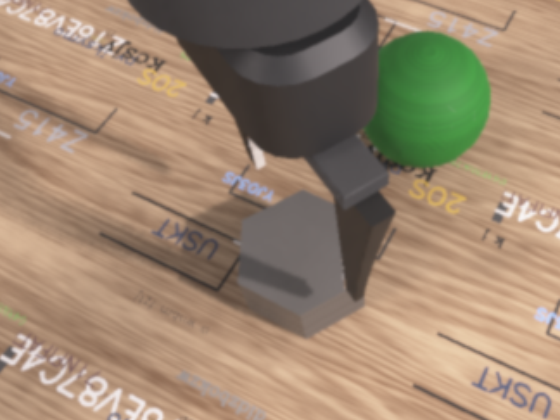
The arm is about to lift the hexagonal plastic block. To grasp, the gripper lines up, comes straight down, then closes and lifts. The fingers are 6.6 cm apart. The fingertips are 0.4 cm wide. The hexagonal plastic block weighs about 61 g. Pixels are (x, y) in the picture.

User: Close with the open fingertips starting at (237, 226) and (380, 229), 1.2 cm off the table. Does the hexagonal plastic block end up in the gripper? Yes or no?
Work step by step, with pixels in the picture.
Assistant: Way in: clear.
The fingers overlap it by 1.7 cm from their tips.
They meet a corner or a slope.
That's too steep for friction to hold.
Answer: No
